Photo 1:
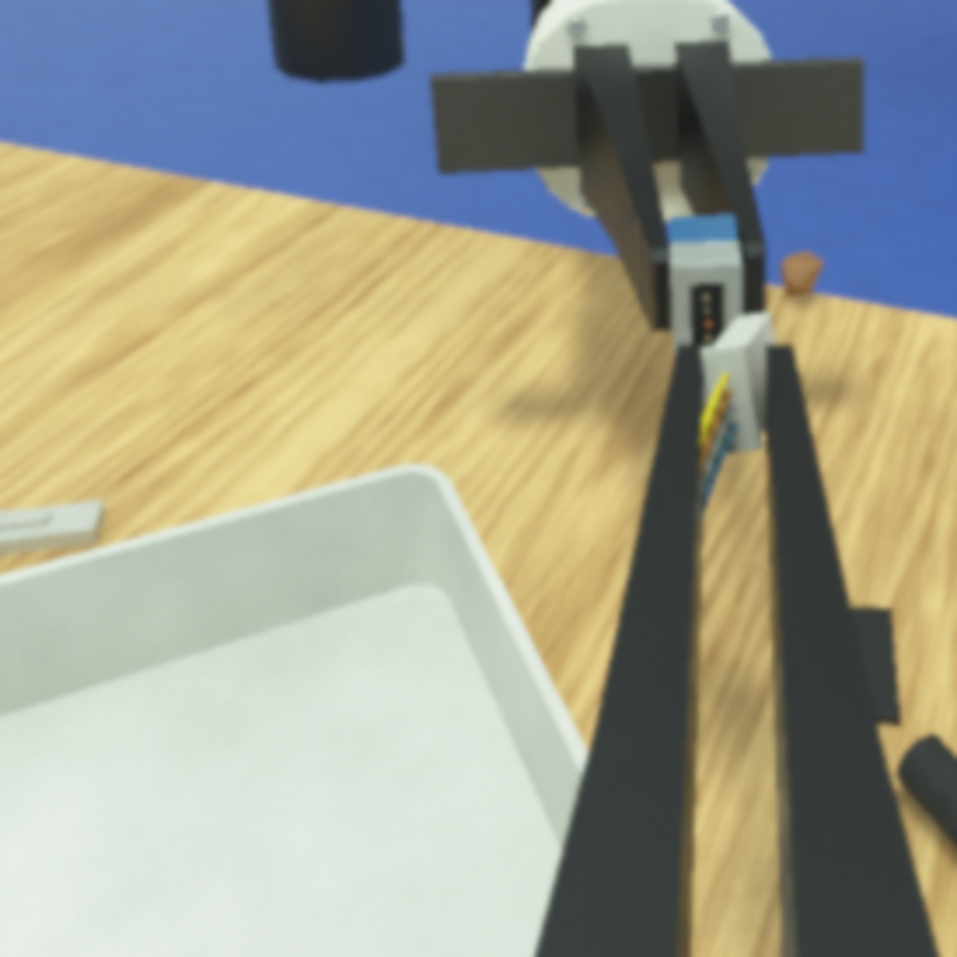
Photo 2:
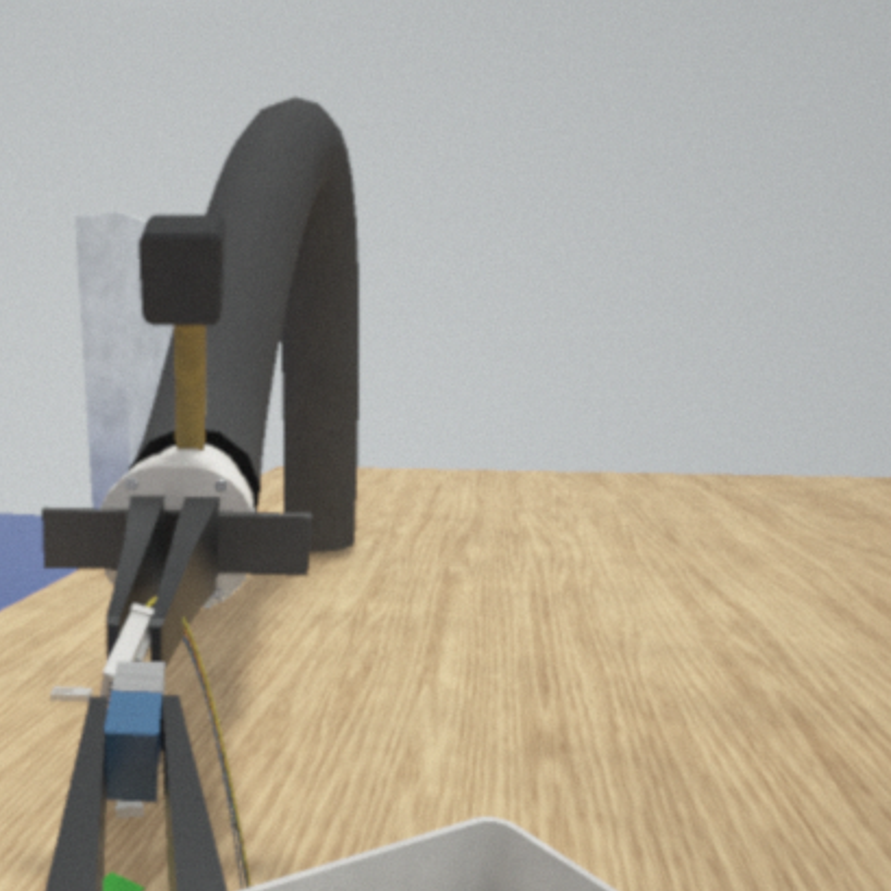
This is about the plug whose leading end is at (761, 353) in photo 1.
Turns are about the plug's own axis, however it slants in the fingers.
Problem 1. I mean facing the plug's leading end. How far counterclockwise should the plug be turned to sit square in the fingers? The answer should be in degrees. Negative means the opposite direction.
10

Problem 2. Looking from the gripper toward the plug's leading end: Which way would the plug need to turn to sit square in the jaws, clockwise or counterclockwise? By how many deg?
Clockwise, 10°

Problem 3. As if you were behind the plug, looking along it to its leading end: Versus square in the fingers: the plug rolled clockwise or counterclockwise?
Counterclockwise
